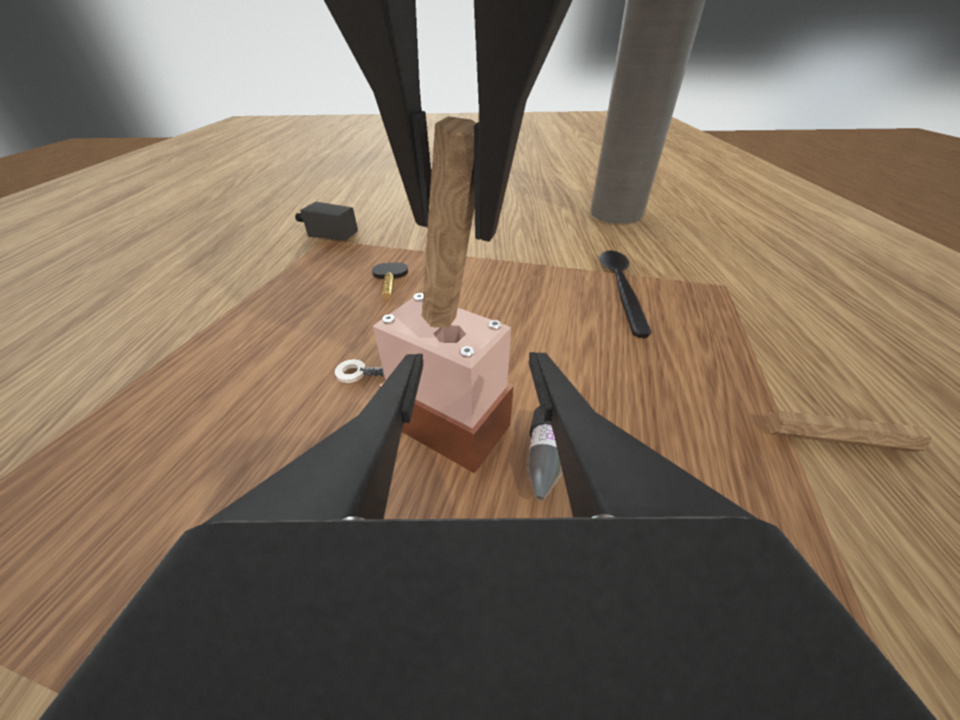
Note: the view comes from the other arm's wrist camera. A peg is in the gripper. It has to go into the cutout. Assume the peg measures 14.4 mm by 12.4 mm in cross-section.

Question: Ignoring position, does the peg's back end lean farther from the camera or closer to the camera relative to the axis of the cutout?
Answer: Closer

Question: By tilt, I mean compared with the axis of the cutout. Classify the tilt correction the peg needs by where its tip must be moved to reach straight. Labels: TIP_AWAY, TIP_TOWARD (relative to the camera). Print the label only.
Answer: TIP_TOWARD

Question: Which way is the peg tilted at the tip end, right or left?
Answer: Left

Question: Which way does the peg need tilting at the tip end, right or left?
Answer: Right

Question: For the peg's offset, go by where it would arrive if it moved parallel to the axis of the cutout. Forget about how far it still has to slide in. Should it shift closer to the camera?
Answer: No

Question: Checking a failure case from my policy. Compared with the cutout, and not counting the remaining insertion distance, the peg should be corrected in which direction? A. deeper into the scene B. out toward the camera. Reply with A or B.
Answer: A

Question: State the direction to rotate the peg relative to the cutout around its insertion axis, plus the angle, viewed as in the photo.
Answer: clockwise, 10°
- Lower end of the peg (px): (438, 317)
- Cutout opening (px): (449, 333)
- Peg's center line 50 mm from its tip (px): (452, 200)
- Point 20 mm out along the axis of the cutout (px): (447, 294)
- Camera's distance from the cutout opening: 16.7 cm
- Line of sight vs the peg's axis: 47°
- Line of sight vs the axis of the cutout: 53°
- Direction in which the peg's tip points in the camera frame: [-0.15, 0.63, 0.76]
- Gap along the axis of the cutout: 11 mm
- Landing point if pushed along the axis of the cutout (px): (440, 339)
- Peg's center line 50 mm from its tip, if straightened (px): (427, 189)
